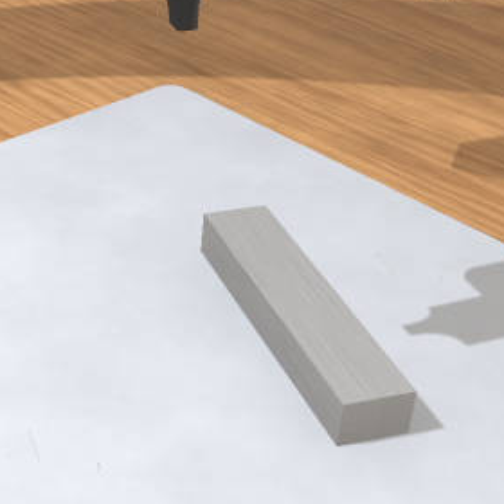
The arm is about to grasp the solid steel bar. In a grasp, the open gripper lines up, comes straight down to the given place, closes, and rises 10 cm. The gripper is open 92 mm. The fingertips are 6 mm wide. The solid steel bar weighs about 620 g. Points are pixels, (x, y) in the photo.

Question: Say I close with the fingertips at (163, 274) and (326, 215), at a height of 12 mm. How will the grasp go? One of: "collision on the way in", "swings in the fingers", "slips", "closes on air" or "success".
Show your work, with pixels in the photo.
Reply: Way in: clear.
The fingers overlap it by 8 mm from their tips.
Width at the pads: 32 mm
Once gripped, the pads press on it about 15° from head-on.
Weight: about 620 g
Center of mass: (297, 314), 53 mm horizontally from the middle of where it's gripped
That's more twist than the pads can resist.
Answer: swings in the fingers
